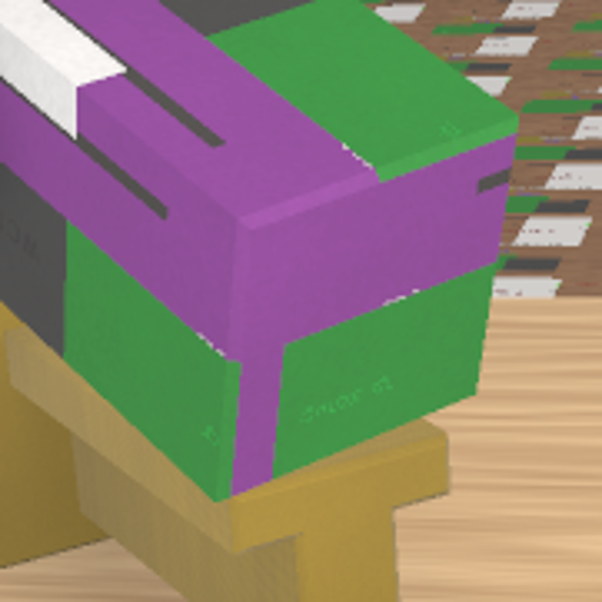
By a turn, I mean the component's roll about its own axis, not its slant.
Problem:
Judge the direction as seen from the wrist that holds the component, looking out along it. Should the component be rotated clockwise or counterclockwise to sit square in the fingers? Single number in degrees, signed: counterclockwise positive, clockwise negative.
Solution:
9

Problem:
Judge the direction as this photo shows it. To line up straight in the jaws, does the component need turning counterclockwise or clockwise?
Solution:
clockwise

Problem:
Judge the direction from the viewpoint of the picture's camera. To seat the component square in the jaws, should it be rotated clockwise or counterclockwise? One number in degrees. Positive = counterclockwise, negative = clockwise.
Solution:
-9

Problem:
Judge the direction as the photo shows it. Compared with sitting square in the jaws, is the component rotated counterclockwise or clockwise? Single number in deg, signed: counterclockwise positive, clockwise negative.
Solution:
9
